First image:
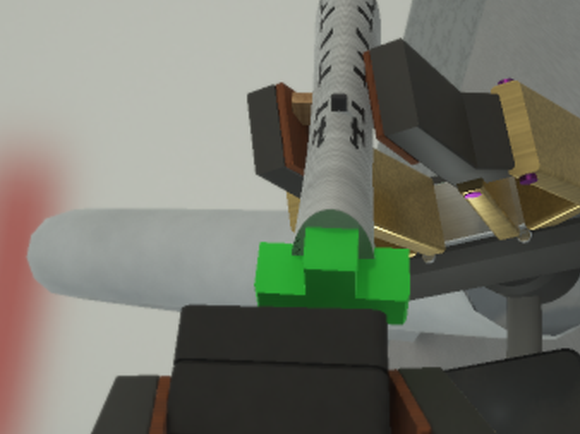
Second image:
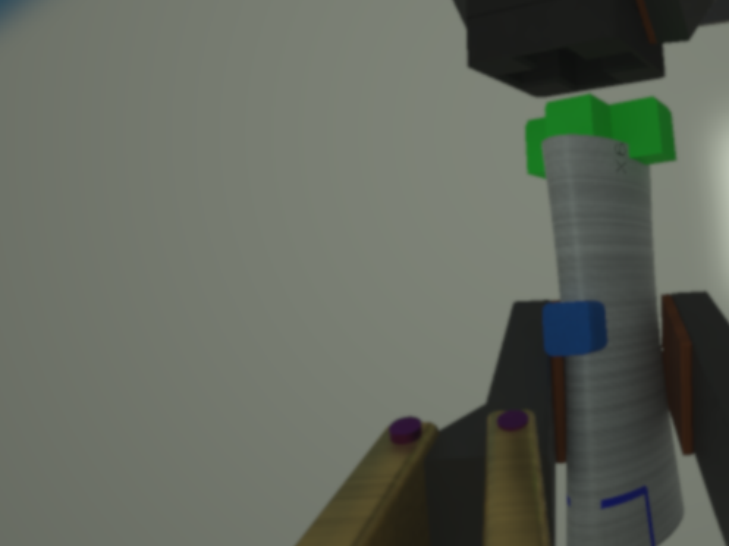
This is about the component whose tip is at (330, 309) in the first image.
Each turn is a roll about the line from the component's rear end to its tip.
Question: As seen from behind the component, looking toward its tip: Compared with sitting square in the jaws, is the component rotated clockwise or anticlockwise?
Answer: Anticlockwise
